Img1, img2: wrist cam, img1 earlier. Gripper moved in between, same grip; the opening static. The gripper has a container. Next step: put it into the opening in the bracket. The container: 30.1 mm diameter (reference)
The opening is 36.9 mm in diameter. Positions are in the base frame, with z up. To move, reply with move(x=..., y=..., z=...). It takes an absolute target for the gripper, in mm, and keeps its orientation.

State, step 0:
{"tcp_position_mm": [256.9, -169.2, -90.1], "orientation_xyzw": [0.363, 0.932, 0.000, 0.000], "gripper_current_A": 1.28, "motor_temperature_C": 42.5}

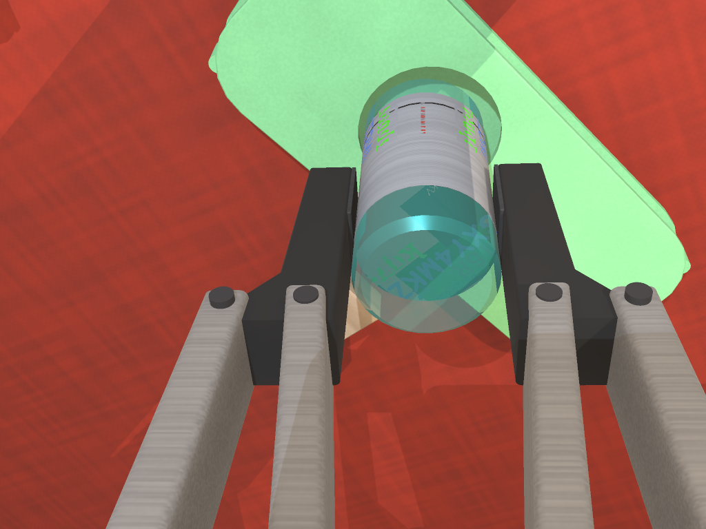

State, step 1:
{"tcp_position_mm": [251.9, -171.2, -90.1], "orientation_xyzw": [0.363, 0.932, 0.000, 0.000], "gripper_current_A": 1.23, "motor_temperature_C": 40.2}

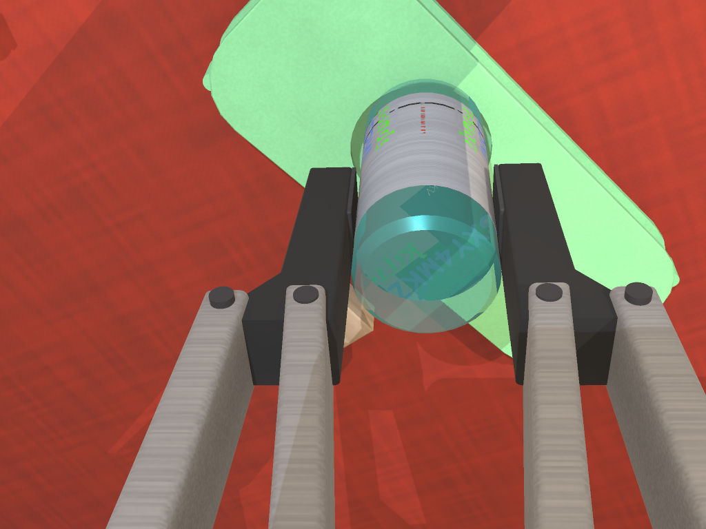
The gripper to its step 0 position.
move(x=256.9, y=-169.2, z=-90.1)

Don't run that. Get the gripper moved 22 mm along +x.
move(x=273.9, y=-171.2, z=-90.1)
